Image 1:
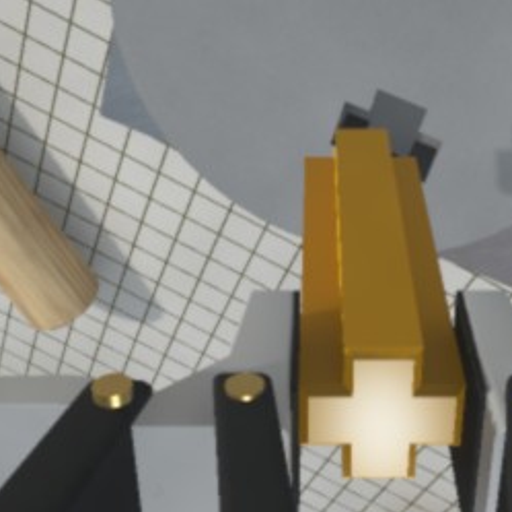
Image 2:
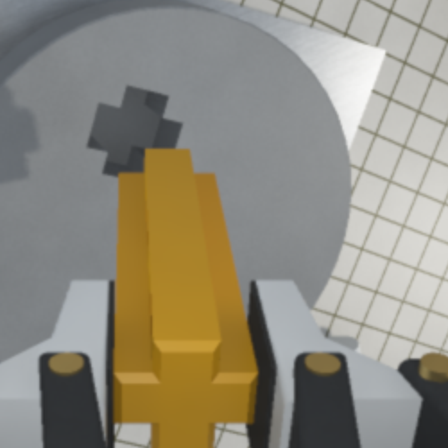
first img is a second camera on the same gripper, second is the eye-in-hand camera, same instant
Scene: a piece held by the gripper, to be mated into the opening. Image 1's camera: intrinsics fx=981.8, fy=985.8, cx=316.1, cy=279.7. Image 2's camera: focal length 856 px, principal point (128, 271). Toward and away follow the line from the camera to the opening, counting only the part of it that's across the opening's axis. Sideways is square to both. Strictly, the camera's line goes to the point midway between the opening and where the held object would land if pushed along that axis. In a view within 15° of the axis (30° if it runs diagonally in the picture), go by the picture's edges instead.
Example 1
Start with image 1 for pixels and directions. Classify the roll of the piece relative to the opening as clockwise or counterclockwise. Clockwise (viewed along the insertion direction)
counterclockwise
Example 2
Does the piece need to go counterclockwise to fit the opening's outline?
No
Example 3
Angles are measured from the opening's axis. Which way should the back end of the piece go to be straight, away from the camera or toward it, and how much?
Away from the camera, 12 degrees.
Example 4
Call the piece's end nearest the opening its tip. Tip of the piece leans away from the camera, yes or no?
Yes
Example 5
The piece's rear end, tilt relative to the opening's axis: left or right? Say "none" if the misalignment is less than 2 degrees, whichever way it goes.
right
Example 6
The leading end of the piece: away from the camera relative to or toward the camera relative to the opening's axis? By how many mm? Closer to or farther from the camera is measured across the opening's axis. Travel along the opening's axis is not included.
toward, 6 mm
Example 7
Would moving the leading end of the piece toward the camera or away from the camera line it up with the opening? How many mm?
away, 6 mm
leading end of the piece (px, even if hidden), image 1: (359, 177)
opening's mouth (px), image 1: (385, 142)
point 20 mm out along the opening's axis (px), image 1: (364, 188)
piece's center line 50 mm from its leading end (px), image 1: (371, 311)
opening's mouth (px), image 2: (135, 135)
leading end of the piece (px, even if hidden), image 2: (166, 190)
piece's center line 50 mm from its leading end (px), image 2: (176, 308)
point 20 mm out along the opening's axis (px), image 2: (159, 156)
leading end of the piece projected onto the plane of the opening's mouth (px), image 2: (133, 159)
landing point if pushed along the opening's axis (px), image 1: (388, 117)
